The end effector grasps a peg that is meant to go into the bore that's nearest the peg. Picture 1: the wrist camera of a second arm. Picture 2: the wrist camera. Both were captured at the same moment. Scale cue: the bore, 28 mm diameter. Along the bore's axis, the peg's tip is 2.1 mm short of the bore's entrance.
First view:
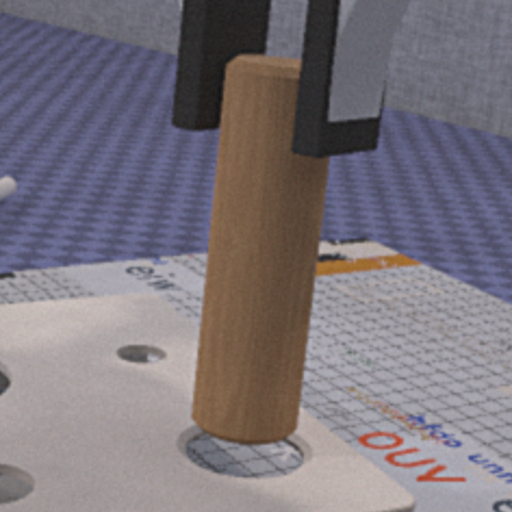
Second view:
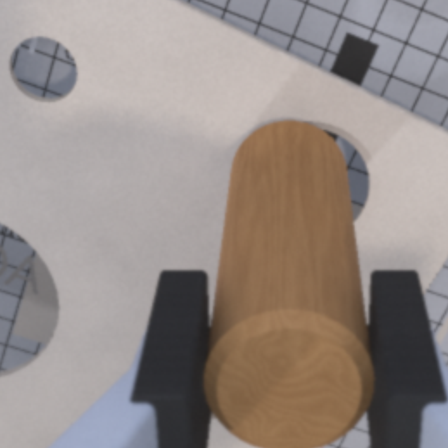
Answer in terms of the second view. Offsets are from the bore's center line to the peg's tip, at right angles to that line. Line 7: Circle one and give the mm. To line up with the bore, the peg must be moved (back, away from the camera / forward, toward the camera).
Back, away from the camera, 5 mm
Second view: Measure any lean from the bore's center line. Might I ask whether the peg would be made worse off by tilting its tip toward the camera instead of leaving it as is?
No
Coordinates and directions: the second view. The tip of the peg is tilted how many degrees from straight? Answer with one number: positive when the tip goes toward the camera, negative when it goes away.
-3.0°
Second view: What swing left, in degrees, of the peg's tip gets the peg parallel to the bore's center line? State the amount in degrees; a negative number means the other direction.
0.5
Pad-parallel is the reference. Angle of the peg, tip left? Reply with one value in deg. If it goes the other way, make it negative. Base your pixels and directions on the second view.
0.0
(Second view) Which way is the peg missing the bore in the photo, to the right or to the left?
It's missing it to the left.
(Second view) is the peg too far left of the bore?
yes
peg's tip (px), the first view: (243, 427)
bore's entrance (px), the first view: (244, 447)
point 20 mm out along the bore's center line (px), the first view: (252, 367)
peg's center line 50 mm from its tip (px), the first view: (266, 223)
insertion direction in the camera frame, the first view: [-0.08, 0.96, 0.29]
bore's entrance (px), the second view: (307, 189)
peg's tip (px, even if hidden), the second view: (289, 173)
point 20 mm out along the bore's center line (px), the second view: (310, 231)
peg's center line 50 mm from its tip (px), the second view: (289, 277)
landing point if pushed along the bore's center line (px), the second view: (288, 169)
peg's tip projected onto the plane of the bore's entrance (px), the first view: (242, 435)
